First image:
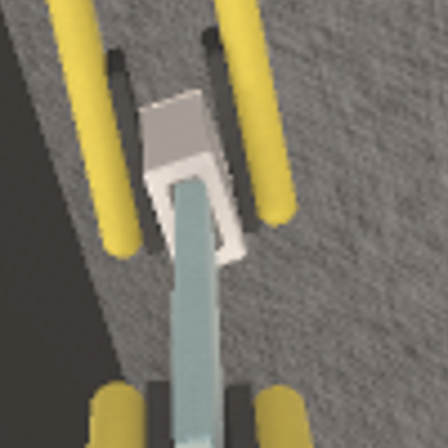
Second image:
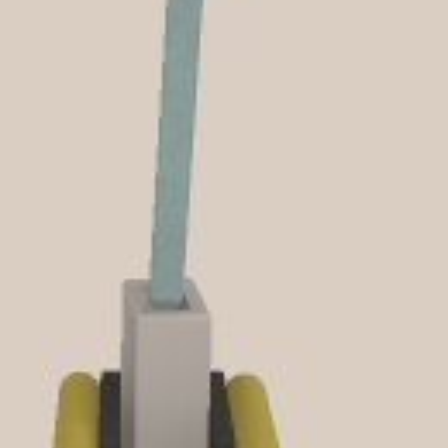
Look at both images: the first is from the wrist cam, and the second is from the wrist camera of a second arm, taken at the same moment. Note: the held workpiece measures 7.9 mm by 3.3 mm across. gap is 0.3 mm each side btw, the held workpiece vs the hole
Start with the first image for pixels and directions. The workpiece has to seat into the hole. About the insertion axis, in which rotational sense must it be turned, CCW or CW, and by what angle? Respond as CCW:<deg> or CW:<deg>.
CCW:10.4

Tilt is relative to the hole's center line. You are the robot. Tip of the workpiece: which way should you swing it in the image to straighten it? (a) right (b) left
b

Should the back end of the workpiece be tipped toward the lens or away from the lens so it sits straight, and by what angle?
Toward the lens, 2.4°

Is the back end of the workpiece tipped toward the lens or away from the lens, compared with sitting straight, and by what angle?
Away from the lens, 2.4°
